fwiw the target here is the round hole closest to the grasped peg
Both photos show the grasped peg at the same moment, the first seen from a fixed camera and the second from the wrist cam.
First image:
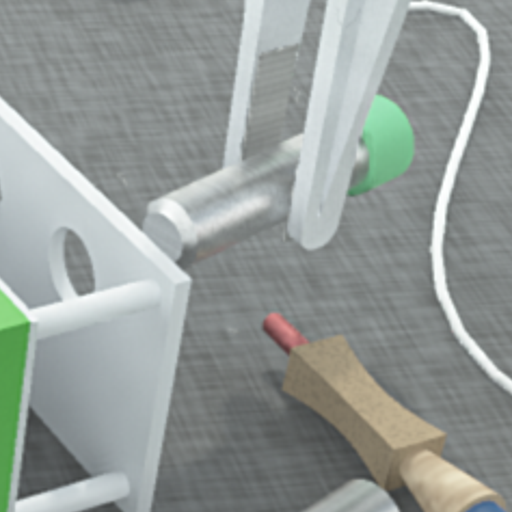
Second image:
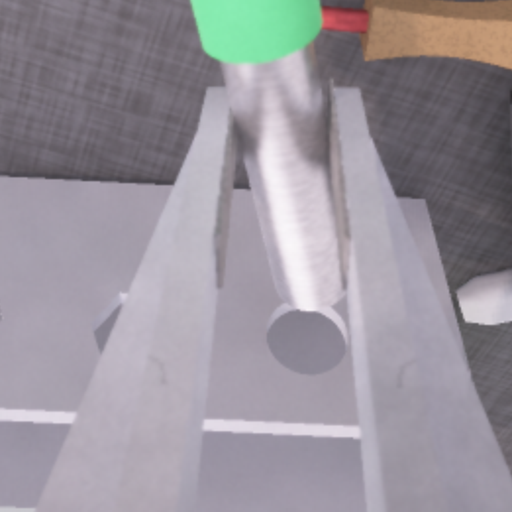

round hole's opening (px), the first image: [86, 265]
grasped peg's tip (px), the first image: [162, 238]
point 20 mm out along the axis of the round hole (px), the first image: [177, 242]
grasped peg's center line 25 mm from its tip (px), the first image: [251, 196]
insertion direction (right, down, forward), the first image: [-0.89, 0.24, -0.40]
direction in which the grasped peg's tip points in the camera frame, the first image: [-0.76, 0.35, -0.55]
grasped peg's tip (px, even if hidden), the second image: [315, 283]
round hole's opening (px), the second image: [307, 334]
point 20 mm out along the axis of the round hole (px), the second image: [315, 259]
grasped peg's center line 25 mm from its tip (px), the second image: [292, 175]
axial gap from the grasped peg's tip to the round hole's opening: 16 mm
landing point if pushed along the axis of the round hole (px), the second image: [307, 343]
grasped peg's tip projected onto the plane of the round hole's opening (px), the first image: [87, 257]
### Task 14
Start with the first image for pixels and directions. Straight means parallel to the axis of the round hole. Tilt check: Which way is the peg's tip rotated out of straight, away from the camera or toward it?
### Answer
The tip is rotated 10.5° toward the camera.
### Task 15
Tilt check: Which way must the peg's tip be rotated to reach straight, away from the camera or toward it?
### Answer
The tip must be rotated 10.5° away from the camera.
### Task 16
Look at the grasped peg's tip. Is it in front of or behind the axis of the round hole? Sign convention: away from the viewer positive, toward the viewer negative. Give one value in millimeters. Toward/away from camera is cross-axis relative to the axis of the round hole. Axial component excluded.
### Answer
-1
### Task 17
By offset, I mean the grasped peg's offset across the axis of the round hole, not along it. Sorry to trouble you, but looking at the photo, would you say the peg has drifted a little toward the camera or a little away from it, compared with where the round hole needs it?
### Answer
toward
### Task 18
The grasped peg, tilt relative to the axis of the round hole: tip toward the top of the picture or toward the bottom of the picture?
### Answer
down
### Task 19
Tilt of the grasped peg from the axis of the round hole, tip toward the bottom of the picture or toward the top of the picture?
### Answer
down
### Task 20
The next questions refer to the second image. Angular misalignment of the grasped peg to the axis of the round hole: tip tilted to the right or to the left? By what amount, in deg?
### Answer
13.1° right
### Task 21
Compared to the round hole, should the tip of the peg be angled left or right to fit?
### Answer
Left.
